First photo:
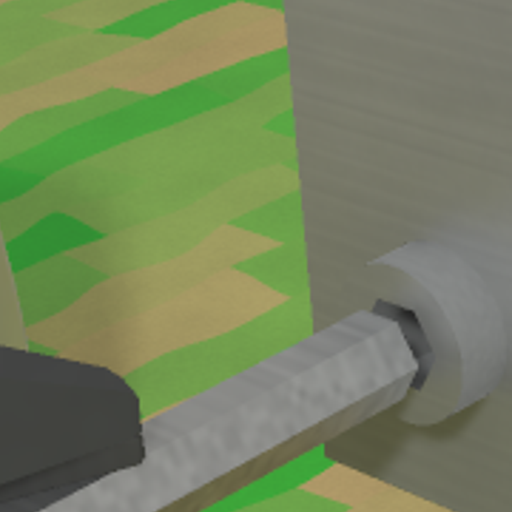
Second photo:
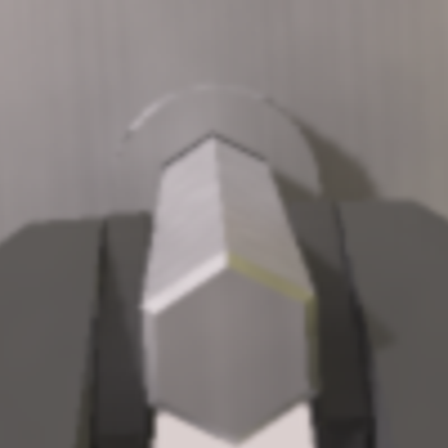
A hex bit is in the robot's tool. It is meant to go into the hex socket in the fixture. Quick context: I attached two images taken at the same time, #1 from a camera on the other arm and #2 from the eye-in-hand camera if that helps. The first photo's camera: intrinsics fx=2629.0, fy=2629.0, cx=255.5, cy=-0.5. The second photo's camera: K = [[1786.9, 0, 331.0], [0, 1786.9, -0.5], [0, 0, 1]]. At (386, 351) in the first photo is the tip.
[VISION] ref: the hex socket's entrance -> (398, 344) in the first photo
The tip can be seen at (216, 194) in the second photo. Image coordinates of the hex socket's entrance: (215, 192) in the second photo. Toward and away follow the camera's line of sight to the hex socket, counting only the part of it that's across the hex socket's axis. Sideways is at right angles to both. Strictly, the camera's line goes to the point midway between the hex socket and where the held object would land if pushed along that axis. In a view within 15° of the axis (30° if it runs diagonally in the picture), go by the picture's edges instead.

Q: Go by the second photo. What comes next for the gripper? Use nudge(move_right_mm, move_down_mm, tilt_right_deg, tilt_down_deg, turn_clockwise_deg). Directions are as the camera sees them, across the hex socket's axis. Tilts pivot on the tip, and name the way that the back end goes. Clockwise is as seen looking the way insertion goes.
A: nudge(0.0, 0.1, 0, 0, 0)
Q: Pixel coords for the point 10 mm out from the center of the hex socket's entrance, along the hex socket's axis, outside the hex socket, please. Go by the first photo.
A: (306, 393)
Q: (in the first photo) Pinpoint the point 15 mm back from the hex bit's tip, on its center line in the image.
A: (245, 427)
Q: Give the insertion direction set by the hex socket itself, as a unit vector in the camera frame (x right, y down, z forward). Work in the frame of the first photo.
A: [0.72, -0.28, 0.63]
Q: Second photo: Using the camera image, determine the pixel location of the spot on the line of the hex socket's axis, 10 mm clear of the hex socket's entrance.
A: (217, 214)
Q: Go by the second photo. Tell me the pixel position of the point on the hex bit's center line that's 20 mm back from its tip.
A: (221, 242)
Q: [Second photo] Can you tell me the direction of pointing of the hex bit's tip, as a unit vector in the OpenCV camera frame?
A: [-0.08, -0.02, 1.00]
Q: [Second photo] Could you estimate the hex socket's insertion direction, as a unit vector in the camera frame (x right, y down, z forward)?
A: [-0.07, -0.02, 1.00]
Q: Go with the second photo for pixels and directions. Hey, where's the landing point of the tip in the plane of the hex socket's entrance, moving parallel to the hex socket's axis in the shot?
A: (216, 191)
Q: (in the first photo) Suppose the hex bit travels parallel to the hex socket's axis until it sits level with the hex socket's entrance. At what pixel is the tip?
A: (399, 345)
